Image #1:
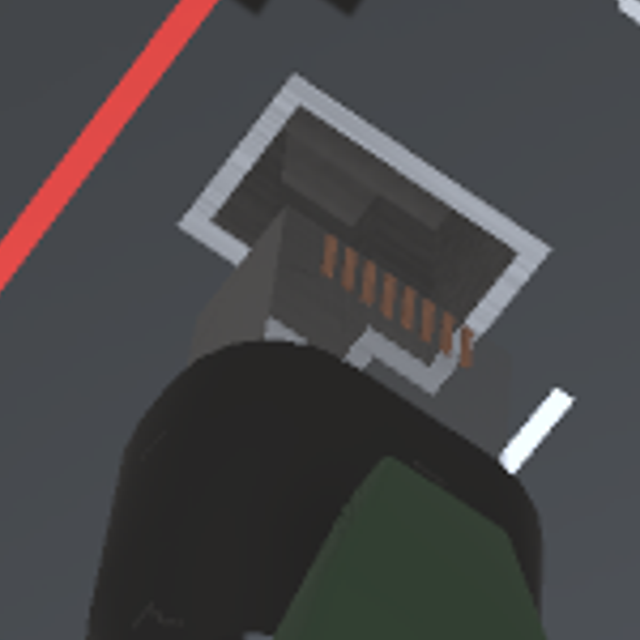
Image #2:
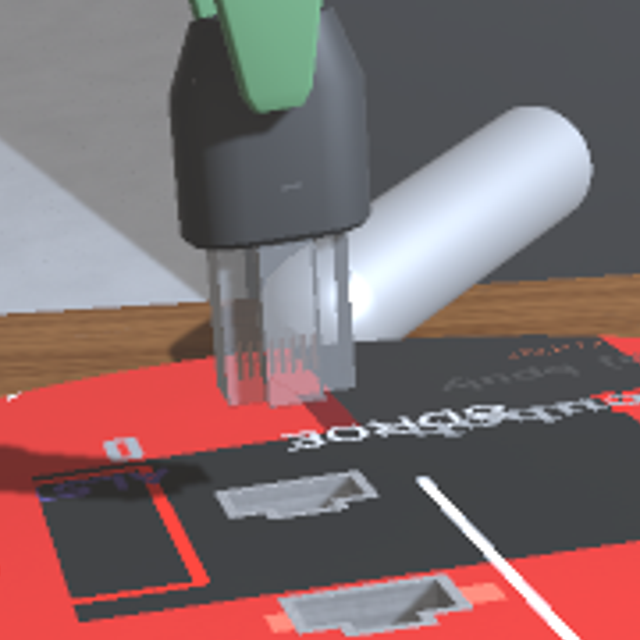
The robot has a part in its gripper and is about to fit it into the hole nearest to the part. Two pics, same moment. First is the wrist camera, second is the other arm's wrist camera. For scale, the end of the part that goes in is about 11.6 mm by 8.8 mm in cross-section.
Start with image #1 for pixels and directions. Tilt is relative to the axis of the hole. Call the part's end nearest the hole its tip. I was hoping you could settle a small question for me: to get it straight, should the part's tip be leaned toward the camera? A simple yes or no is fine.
No
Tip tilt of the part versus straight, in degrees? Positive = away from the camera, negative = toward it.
-2°
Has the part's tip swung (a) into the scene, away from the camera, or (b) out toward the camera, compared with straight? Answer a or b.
b
